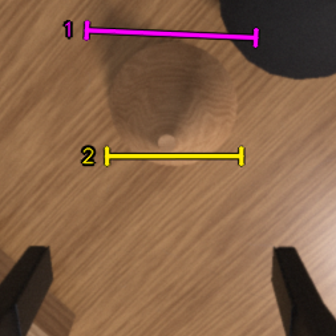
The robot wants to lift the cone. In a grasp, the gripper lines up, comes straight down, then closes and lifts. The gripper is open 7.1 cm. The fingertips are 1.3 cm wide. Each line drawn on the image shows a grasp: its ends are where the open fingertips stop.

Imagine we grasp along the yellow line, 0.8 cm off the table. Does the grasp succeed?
No
